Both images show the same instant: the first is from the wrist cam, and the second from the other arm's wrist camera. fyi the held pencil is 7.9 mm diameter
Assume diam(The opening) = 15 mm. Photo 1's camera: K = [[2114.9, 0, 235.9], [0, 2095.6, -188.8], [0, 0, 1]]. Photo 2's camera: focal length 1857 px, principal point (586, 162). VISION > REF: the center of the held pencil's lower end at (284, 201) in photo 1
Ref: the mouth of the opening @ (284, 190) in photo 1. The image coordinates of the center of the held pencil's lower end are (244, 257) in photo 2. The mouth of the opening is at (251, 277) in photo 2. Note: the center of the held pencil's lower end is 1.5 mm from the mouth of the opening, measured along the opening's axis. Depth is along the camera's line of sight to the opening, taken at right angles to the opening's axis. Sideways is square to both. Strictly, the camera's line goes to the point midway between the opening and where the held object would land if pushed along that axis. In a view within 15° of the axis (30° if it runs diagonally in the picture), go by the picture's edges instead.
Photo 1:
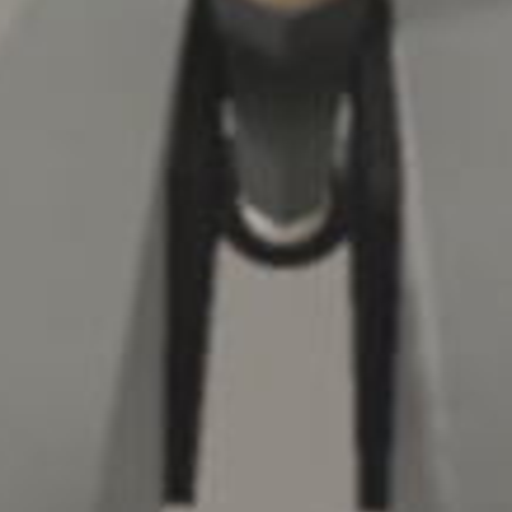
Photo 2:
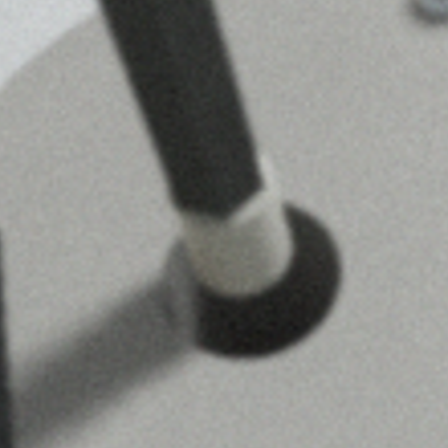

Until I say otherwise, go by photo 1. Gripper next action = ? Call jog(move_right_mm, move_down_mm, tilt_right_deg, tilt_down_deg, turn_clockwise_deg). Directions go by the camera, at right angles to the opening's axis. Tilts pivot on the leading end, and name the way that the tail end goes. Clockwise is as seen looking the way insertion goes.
jog(0.0, -1.1, 0, 0, 0)
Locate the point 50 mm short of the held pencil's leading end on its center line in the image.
(287, 130)
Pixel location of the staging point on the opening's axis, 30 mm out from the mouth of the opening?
(285, 152)
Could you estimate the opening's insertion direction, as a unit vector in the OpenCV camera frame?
[0.02, 0.28, 0.96]
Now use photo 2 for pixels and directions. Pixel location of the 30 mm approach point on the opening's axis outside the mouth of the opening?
(183, 74)
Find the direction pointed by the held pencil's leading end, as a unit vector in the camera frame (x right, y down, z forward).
[0.00, 0.51, 0.86]
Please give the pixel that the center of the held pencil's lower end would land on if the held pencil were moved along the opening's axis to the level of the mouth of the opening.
(246, 266)
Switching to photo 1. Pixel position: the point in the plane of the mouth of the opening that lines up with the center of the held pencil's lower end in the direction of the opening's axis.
(284, 202)
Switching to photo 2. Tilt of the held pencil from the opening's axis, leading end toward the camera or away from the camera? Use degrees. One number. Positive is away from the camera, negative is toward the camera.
0
